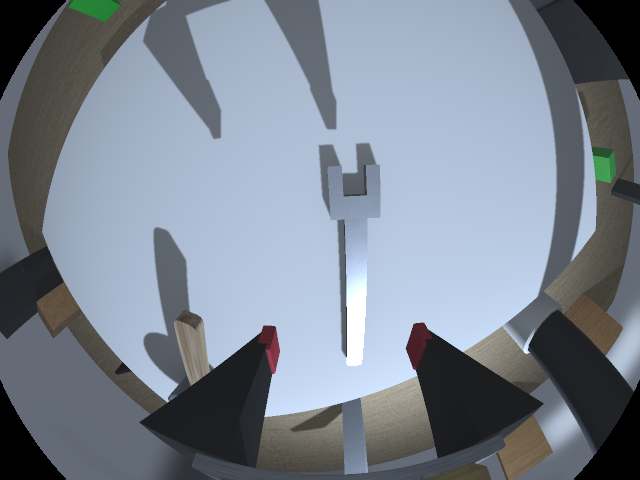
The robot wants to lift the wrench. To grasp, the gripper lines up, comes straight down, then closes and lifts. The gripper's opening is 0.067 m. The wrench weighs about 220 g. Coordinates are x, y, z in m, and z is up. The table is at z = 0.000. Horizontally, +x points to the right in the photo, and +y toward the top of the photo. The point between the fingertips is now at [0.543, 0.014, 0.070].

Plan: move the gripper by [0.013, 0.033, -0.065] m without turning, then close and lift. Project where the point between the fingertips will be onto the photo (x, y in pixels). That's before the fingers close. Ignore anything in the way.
[359, 236]

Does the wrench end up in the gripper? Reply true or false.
true

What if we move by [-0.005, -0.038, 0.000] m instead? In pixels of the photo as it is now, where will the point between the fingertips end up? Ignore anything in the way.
[332, 382]

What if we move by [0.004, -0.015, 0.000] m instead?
[350, 359]

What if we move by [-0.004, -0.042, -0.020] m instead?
[333, 361]

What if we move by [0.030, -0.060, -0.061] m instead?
[370, 337]
